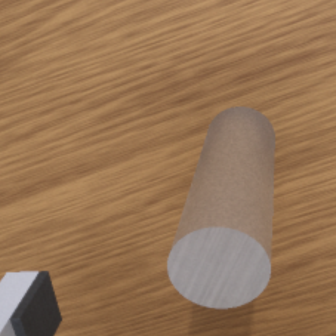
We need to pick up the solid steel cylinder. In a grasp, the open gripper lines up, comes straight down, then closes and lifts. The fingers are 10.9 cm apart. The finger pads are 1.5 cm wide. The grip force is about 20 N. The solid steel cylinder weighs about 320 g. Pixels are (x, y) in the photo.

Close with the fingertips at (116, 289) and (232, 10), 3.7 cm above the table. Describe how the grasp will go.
A finger catches its edge, and pushes it aside.
